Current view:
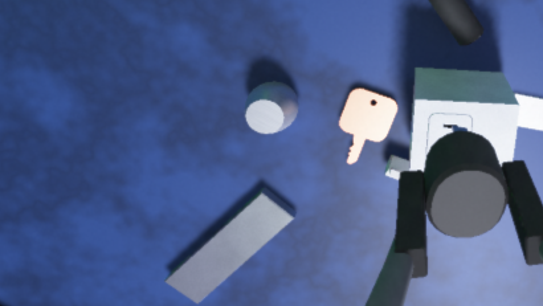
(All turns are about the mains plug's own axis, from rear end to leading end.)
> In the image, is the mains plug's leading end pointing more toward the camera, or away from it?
away

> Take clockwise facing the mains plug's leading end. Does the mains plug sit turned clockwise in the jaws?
no
